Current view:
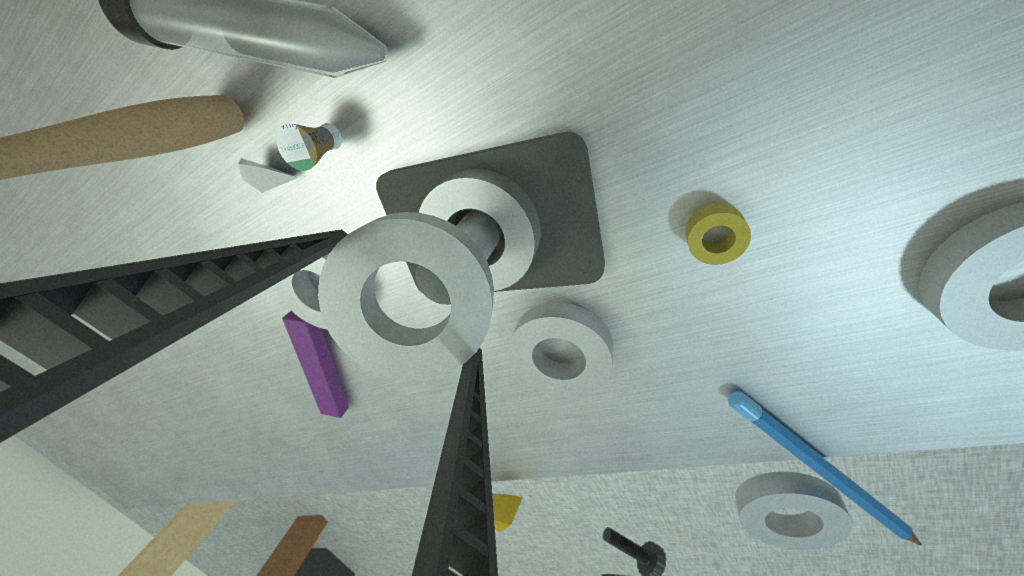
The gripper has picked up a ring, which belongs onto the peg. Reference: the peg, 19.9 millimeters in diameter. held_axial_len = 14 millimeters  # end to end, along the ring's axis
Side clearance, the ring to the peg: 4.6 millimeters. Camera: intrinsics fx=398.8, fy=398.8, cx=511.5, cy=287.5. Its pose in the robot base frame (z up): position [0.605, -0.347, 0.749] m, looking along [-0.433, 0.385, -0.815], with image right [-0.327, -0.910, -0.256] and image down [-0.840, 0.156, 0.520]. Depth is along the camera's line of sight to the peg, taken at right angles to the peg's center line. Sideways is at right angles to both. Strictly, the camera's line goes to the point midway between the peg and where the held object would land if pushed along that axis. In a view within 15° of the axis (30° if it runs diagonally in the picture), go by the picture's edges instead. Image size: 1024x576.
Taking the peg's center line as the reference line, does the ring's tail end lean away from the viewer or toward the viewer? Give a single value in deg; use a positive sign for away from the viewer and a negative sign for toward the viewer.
-19.7

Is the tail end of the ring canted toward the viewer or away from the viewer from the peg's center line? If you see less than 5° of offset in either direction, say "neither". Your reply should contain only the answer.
toward

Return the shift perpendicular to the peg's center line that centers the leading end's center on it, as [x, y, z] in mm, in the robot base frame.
[-3.0, -4.3, 0.0]

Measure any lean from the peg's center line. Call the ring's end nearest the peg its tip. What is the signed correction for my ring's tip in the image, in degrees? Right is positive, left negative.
3.0°

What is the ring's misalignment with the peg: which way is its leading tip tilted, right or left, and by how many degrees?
Left, 3.0 degrees

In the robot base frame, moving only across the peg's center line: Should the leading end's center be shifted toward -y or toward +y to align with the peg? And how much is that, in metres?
0.0043 m -y

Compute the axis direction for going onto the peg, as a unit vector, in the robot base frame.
[0.00, 0.00, -1.00]

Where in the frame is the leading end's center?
[415, 290]

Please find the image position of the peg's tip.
[439, 282]

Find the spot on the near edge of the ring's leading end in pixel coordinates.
[462, 230]

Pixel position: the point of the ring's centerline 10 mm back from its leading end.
[408, 301]

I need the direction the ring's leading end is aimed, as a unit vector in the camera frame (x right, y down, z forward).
[0.00, -0.33, 0.94]

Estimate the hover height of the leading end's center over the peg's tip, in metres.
0.0095

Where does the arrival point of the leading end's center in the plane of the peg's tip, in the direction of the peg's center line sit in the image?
[427, 277]

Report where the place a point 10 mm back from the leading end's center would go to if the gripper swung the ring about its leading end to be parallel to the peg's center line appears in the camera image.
[402, 306]
